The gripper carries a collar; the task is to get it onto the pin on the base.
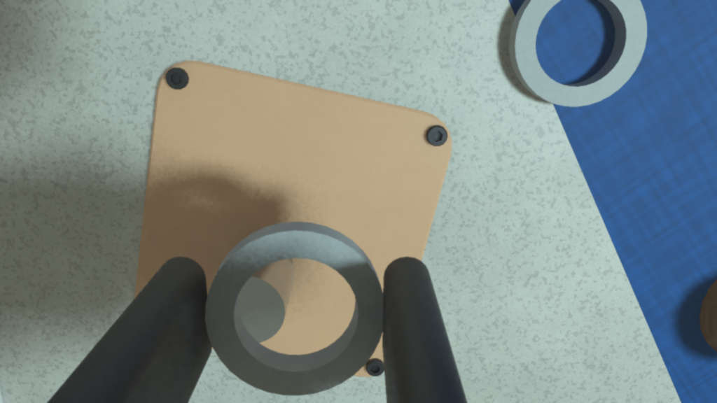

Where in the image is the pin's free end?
(247, 310)

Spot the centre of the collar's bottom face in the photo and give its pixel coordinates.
(297, 302)

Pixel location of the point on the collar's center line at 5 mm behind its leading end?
(296, 313)

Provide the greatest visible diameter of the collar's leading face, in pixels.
170 px

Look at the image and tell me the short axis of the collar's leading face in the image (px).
155 px

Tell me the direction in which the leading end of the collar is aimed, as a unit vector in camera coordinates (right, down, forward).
[-0.09, -0.24, 0.97]

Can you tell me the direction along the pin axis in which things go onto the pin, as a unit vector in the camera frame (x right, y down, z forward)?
[0.00, -0.30, 0.95]

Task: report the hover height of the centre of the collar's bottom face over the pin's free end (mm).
28.1 mm

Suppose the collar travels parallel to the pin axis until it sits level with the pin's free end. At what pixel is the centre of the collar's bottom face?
(309, 248)

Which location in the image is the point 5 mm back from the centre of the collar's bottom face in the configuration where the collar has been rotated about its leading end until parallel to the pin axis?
(294, 314)

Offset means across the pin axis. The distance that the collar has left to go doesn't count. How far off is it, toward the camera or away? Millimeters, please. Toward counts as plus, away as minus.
+21.7 mm

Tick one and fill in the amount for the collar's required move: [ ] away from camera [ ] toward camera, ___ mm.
Away from camera, 21.7 mm

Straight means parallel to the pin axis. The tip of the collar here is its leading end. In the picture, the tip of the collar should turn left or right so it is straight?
right

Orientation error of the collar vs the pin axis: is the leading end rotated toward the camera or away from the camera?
Away

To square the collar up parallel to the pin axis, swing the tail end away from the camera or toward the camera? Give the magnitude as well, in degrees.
Away, 5 degrees
